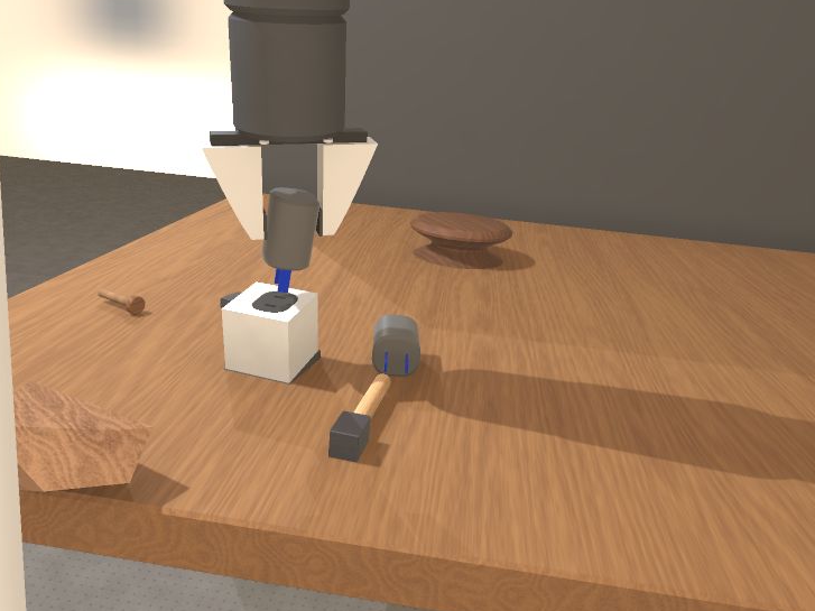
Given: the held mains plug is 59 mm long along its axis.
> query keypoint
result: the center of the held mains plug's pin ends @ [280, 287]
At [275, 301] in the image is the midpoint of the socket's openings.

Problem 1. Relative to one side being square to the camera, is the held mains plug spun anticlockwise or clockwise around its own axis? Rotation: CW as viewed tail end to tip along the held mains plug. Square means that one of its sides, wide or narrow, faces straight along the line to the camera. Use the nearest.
Anticlockwise

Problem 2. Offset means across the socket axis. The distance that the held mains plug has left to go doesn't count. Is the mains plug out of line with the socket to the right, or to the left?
right

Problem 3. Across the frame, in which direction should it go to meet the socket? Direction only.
left

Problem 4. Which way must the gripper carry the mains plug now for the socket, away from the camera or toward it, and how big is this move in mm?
Toward the camera, 4.0 mm.

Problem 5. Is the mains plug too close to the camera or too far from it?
Too far

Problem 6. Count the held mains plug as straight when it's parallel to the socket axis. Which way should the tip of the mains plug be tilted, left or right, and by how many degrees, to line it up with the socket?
Right, 9 degrees

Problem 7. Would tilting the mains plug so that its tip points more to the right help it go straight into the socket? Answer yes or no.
yes

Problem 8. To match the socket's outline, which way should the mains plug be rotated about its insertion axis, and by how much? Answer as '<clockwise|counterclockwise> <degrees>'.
clockwise 35

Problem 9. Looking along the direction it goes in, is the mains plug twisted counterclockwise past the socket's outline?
Yes.
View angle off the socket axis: 64°
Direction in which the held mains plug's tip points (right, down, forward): [-0.20, 0.91, 0.38]
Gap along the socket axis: 7.2 mm
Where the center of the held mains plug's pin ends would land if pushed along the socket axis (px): [281, 298]
